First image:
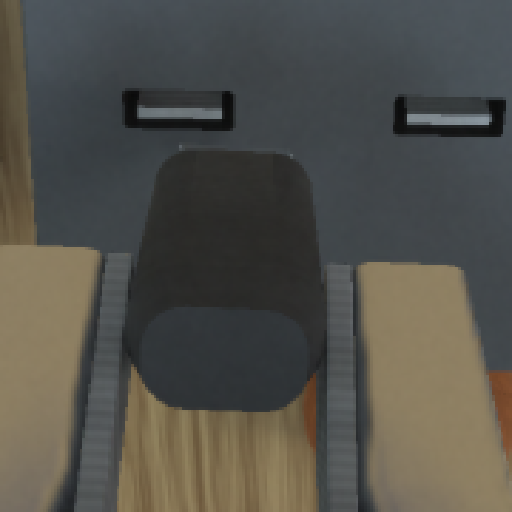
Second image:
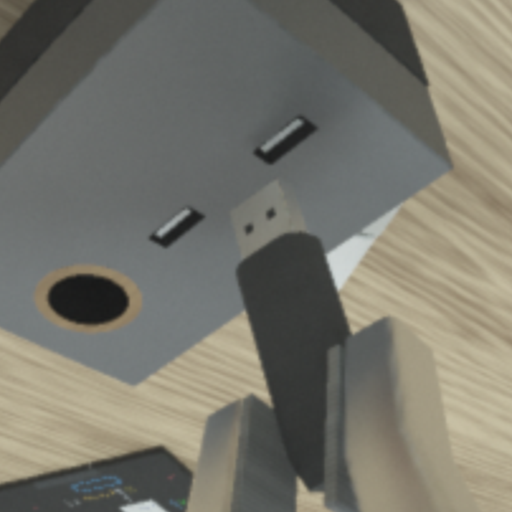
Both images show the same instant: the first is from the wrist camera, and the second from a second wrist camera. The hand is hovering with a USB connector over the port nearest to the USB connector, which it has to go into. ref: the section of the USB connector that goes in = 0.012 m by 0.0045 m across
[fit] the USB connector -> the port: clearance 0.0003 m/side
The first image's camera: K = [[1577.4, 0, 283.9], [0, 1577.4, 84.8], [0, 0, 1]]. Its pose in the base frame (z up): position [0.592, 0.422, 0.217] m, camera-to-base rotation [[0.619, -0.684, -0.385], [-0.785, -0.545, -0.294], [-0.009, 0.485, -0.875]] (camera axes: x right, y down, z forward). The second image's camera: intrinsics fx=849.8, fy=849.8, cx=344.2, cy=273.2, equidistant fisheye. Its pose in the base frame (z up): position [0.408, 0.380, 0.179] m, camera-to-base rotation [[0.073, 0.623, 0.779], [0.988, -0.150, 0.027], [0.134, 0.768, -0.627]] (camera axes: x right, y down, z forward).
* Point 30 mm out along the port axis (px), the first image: [158, 263]
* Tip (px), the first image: [234, 165]

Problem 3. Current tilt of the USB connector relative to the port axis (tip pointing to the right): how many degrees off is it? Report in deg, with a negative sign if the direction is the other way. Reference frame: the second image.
-9

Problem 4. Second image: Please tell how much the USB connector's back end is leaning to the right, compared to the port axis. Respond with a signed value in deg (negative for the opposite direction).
+9
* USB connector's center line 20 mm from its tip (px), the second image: [289, 295]
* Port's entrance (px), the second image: [285, 140]

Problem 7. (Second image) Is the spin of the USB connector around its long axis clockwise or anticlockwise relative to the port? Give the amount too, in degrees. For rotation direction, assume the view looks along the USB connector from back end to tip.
Clockwise, 2°
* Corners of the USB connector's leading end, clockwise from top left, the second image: [228, 211], [276, 177], [292, 184], [244, 217]
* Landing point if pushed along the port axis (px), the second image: [256, 158]
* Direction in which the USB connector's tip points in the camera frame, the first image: [-0.02, -0.23, 0.97]
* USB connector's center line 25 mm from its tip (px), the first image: [230, 240]

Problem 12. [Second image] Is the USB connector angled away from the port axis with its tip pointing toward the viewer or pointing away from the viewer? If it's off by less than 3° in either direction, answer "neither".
Toward

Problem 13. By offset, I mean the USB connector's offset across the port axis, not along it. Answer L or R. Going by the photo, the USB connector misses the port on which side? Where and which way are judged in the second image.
L

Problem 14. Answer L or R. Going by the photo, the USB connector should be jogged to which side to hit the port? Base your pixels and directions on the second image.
R
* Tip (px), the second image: [260, 198]

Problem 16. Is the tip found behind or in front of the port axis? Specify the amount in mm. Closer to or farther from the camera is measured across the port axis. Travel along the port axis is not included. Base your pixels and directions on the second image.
Behind, 3.7 mm
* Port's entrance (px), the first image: [178, 110]
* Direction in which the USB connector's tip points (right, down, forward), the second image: [-0.29, -0.86, 0.42]
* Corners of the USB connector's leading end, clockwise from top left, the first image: [179, 142], [290, 148], [288, 188], [178, 182]
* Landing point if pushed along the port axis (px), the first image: [237, 117]
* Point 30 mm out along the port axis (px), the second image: [301, 264]
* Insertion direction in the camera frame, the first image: [0.01, -0.48, 0.87]

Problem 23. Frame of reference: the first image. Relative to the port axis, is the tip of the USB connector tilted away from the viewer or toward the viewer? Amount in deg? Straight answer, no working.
Away, 16°

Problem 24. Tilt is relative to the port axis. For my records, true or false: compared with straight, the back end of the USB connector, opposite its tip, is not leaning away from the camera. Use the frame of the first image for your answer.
True
